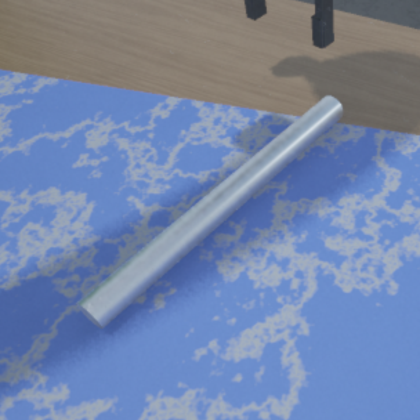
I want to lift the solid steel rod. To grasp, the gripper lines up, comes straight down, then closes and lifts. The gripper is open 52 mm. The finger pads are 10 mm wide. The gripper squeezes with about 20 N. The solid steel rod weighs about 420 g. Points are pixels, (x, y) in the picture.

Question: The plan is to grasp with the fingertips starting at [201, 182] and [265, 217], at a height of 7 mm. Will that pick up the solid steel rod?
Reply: Yes
